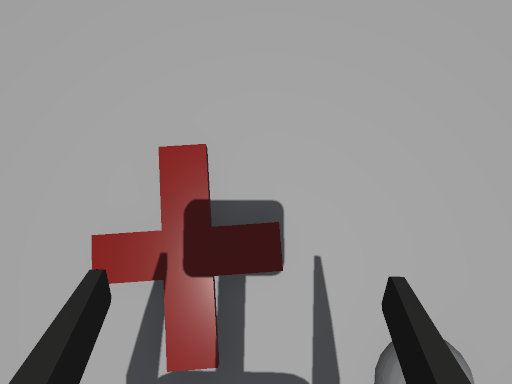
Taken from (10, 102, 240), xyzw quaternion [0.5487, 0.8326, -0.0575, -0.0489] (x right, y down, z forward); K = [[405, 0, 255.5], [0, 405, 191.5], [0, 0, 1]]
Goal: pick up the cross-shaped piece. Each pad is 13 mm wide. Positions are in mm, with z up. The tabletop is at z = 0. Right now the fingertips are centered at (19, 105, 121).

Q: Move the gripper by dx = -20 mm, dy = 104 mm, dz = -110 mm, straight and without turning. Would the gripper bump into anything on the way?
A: No.
